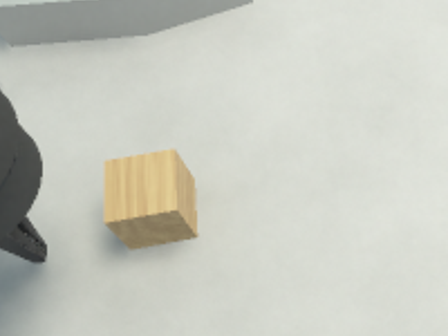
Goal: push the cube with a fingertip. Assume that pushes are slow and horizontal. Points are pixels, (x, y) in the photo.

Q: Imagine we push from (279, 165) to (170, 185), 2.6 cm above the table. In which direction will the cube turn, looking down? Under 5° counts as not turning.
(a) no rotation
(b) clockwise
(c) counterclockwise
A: a

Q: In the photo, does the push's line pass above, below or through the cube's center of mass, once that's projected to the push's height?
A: Through it

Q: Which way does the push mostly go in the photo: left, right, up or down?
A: left
